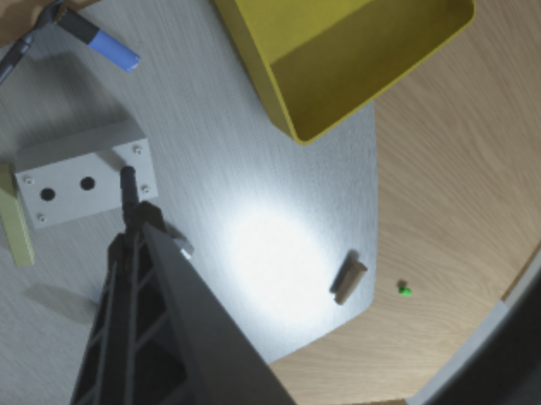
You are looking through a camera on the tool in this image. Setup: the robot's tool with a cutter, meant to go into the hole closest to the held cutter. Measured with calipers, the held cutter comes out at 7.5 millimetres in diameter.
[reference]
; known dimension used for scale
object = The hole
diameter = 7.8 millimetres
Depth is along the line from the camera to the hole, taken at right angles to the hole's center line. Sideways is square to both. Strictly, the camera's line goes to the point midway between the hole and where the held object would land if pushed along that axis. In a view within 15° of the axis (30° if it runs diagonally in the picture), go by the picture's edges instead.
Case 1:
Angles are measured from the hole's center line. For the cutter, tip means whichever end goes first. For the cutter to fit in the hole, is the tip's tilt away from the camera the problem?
Yes
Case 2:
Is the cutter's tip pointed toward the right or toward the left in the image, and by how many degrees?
Toward the right, 6°
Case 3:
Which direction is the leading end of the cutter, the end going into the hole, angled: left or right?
right
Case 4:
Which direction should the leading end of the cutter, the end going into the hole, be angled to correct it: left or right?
left
